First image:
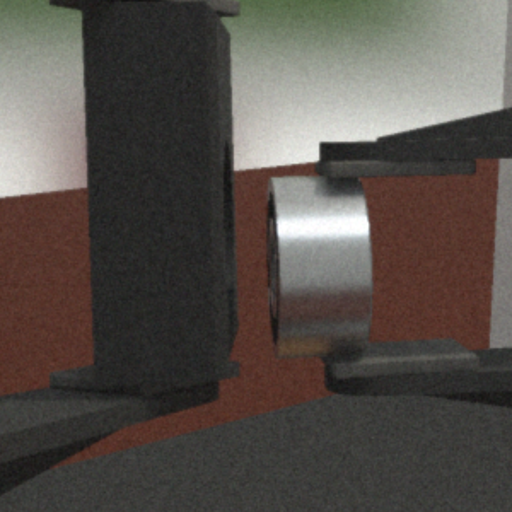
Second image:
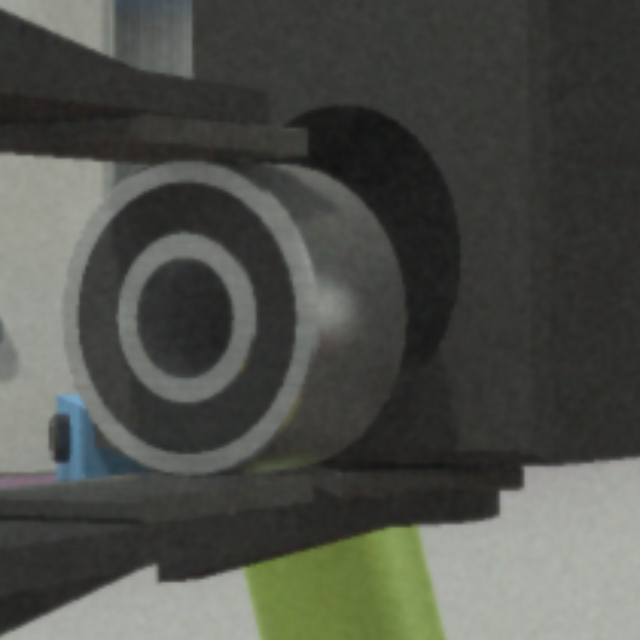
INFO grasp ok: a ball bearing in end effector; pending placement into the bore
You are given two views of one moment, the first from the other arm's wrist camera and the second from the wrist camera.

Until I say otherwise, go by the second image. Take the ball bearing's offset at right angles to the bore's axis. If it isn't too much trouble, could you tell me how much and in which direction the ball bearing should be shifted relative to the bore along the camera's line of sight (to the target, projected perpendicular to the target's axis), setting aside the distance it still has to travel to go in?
1.3 mm toward the camera
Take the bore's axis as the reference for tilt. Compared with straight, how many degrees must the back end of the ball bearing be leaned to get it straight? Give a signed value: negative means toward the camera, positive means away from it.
+5°
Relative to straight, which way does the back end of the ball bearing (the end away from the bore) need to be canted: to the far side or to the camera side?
Far side
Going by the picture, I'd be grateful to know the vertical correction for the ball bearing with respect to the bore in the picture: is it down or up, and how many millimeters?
Up, 4.9 mm
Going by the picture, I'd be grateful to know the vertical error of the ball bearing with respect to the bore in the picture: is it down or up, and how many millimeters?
Down, 4.9 mm
